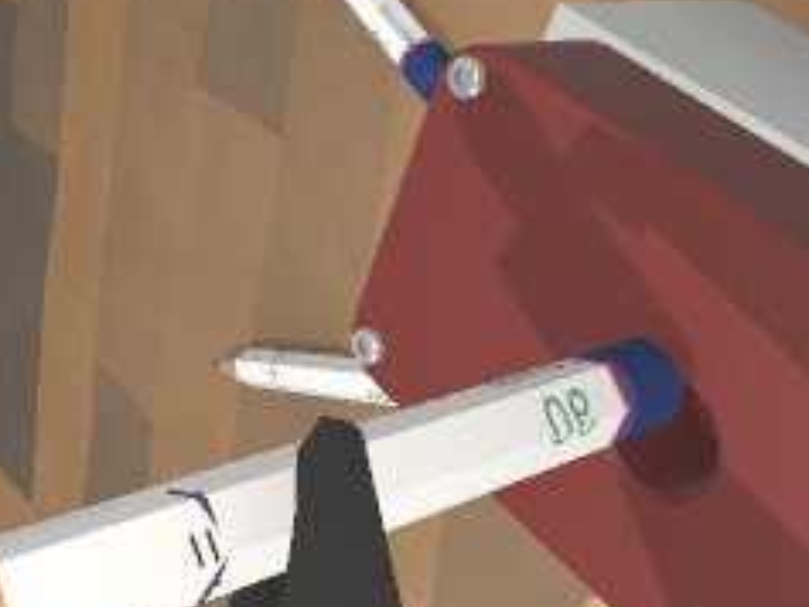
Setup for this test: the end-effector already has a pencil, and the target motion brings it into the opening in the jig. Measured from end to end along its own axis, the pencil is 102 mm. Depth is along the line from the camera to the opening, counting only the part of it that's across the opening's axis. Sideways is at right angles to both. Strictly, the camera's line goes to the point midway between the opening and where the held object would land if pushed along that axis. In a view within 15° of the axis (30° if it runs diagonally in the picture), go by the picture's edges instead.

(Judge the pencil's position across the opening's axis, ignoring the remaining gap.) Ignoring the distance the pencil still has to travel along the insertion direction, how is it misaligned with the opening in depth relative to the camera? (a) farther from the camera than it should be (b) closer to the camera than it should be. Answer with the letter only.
b
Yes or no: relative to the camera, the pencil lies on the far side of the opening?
No
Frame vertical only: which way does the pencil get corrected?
Toward the bottom
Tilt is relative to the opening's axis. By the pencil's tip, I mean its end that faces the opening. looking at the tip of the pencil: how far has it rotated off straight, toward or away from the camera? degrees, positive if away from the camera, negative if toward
-4°
